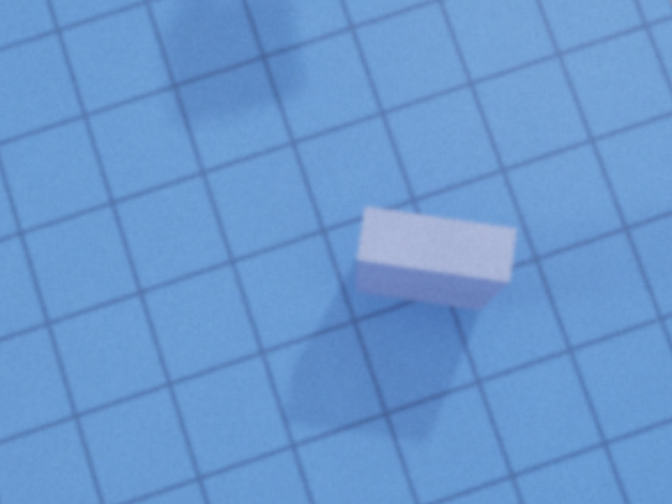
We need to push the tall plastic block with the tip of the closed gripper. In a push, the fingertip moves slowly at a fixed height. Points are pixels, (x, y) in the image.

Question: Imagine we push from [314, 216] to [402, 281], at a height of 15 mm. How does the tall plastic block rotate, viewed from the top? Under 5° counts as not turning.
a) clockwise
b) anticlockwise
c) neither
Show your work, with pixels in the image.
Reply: In the image, it goes mostly right.
The center of mass is at [428, 263]. Projected to the push's height, it's at [423, 274].
The push's line passes below the center of mass.
Pushing right, below the center of mass, turns it counterclockwise.
Answer: b
